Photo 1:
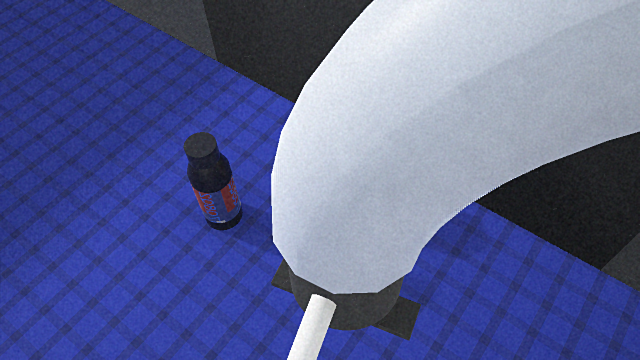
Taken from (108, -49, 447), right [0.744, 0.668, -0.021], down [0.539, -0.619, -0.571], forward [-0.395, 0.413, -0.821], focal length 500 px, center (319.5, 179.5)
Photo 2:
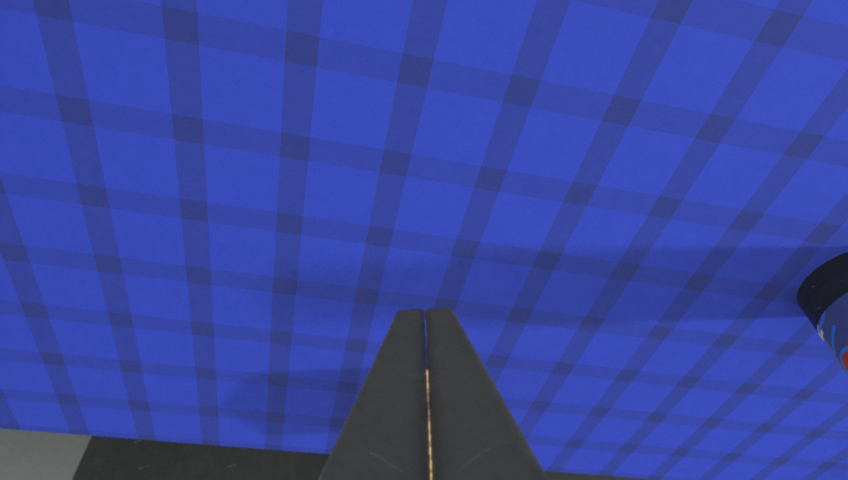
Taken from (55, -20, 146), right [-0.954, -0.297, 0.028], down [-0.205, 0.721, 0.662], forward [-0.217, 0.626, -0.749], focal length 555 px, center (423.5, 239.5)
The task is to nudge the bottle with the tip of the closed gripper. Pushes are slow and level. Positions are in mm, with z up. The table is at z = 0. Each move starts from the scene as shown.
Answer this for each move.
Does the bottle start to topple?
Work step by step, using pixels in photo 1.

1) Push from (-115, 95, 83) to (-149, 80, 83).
Center of mass: (214, 186)
Path: (250, 178) to (212, 168)
The push is 83 mm up, and the edge of the base is 20 mm past the center of mass.
Tipping takes table friction over about 0.2, and most tables have more.
Answer: Yes

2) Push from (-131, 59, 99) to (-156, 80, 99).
Center of mass: (214, 186)
Path: (204, 183) to (203, 153)
The push is 99 mm up, and the edge of the base is 19 mm past the center of mass.
Tipping takes table friction over about 0.2, and most tables have more.
Answer: Yes
